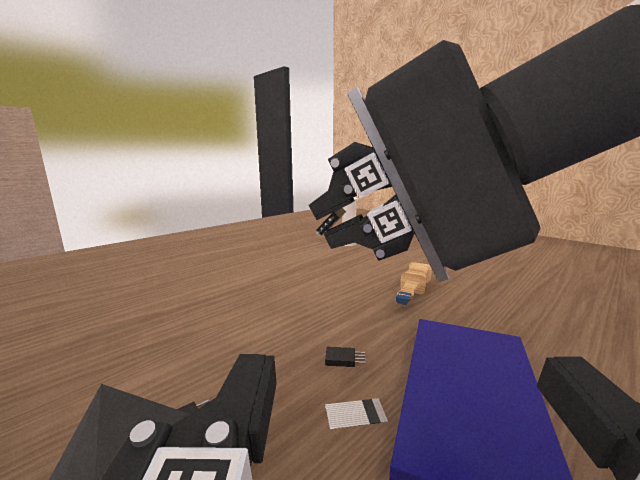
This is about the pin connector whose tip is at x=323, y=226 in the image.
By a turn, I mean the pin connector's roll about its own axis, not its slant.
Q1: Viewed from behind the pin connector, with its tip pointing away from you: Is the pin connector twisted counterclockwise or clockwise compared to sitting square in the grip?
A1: clockwise
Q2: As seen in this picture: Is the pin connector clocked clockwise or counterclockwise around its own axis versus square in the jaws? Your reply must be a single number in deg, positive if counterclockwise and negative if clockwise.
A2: 19
